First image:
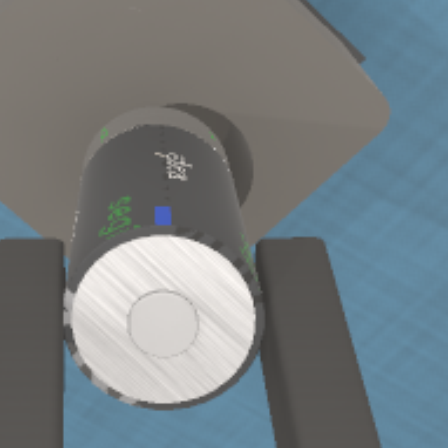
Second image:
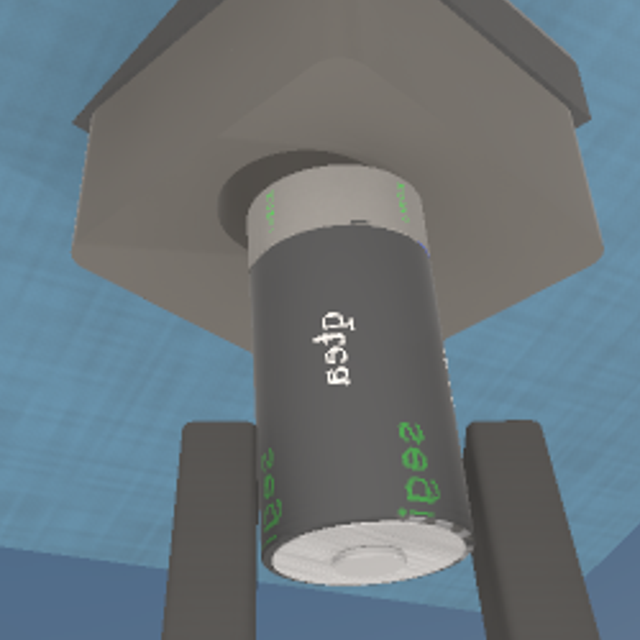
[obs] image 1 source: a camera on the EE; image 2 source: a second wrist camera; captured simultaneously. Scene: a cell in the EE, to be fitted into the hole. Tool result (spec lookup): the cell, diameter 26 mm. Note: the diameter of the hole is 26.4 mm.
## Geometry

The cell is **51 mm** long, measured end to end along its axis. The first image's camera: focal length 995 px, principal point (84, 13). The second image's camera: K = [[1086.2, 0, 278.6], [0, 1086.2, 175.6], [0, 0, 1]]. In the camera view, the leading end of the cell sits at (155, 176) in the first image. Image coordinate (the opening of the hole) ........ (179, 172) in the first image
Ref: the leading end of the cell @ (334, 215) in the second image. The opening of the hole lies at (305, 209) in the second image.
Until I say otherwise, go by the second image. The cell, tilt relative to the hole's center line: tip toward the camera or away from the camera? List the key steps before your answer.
If it were straight, the cell would be seen about 51° from end-on
It's seen about 56° from end-on
Its rear end leans 56 - 51 = 5° away from the camera, so its tip points toward the camera
So: Toward
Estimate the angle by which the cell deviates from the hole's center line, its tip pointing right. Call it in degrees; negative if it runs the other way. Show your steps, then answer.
Tip at (334, 215)
50 mm back along its center line: (368, 556)
If it were straight, that would be at (349, 545)
The difference has a component of 19.3 px right
At about 8.38 px/mm, that's 19.3 / 8.38 = 2.3 mm
Its rear end leans asin(2.3 / 50) = 3° that way, so its tip points left
So: -3
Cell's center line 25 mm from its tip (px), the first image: (158, 237)
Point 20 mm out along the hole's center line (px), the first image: (190, 228)
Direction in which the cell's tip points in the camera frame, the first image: [0.05, -0.21, 0.98]
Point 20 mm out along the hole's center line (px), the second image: (307, 322)
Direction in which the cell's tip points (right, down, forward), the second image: [-0.05, -0.80, 0.59]
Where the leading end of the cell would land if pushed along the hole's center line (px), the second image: (334, 209)
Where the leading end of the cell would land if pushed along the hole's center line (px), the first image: (155, 173)
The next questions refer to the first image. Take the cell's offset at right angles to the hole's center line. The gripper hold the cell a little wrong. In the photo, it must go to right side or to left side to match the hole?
Right side
